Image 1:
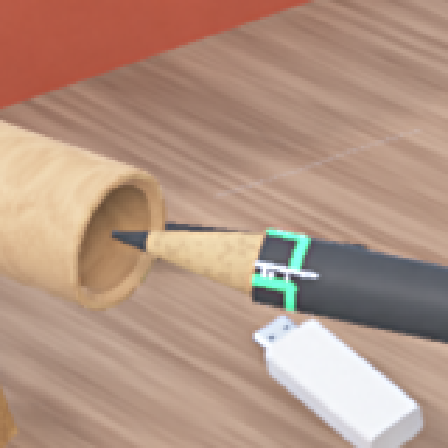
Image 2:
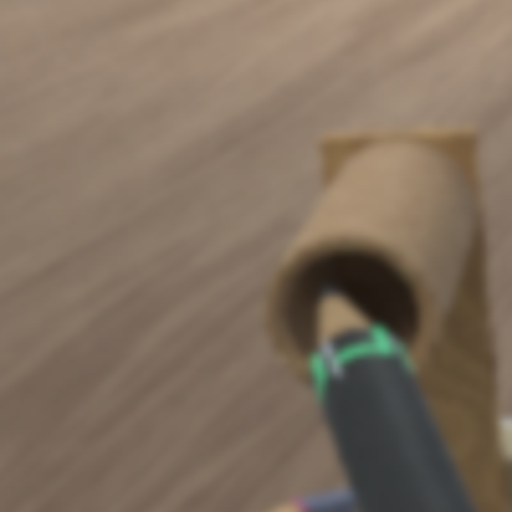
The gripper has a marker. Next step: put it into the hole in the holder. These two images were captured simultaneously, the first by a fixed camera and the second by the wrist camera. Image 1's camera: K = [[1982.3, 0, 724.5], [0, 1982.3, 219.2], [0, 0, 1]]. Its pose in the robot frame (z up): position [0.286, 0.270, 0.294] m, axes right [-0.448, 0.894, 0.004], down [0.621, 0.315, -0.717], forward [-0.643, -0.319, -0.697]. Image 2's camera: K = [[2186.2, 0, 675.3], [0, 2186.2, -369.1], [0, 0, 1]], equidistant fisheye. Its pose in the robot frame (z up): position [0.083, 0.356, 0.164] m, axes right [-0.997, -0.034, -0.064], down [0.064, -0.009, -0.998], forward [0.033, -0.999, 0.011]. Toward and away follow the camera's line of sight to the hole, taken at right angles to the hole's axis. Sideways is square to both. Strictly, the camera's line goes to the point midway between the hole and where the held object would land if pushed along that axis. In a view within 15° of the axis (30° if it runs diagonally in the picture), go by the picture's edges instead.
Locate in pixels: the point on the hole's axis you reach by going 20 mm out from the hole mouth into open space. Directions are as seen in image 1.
(232, 281)

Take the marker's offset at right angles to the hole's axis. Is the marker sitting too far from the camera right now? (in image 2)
No

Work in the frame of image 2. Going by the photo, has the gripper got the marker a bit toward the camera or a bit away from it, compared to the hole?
A bit toward the camera, 2.5 mm.

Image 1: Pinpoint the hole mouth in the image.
(121, 241)

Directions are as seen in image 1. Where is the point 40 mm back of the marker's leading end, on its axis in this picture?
(379, 290)

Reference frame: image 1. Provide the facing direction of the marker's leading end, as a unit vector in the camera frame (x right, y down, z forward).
[-0.98, -0.21, -0.04]

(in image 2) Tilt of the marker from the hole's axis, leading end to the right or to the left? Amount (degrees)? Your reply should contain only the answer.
left, 20 degrees

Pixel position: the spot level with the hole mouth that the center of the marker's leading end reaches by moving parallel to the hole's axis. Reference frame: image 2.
(328, 285)

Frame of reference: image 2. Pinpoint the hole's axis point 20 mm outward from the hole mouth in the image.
(326, 368)

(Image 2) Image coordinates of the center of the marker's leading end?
(326, 288)

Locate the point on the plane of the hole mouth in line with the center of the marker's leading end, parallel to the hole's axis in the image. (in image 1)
(104, 231)

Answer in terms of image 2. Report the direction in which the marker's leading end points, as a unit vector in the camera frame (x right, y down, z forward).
[-0.31, -0.14, 0.94]

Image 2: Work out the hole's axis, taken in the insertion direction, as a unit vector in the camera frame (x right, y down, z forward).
[0.00, 0.01, 1.00]

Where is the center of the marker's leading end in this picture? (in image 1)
(112, 233)

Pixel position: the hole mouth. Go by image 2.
(351, 318)

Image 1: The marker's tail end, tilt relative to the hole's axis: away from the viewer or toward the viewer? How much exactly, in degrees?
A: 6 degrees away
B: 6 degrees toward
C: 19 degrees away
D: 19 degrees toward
C

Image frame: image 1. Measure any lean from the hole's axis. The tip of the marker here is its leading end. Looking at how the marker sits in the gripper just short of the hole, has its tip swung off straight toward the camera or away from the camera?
Its tip has swung 19° toward the camera.
